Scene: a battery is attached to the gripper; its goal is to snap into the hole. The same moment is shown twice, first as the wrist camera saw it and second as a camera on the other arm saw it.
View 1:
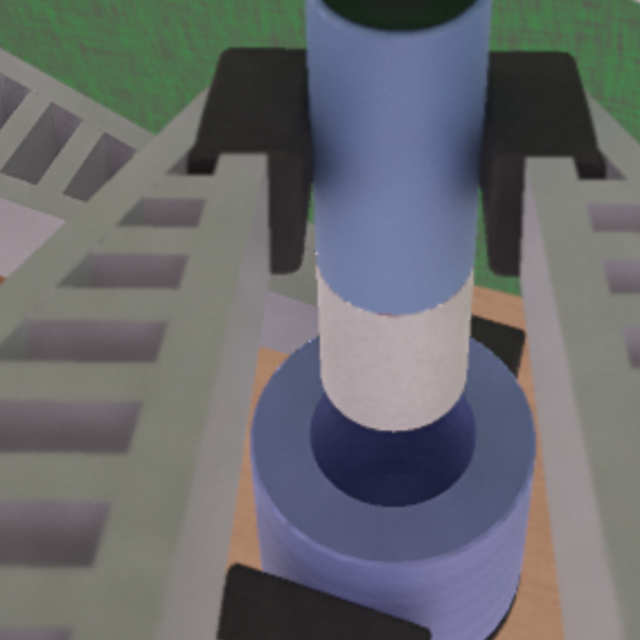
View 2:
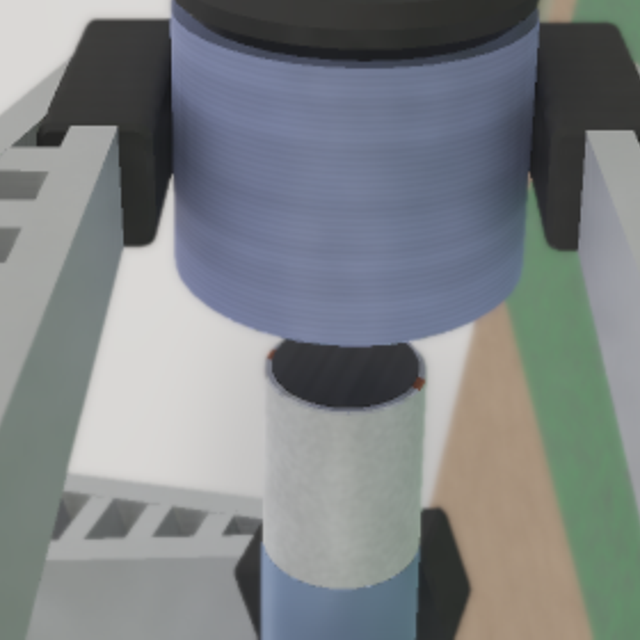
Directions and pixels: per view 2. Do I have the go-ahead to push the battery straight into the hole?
Yes. It's lined up and straight, so push it straight in.
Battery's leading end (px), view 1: [393, 369]
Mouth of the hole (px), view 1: [393, 431]
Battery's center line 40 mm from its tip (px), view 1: [397, 71]
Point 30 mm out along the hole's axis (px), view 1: [395, 239]
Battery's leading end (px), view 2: [345, 363]
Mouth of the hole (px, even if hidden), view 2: [348, 254]
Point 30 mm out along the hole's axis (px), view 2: [340, 549]
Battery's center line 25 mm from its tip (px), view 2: [339, 599]
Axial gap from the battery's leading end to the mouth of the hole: 0.0106 m
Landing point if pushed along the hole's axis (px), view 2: [348, 254]
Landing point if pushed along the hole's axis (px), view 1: [393, 431]
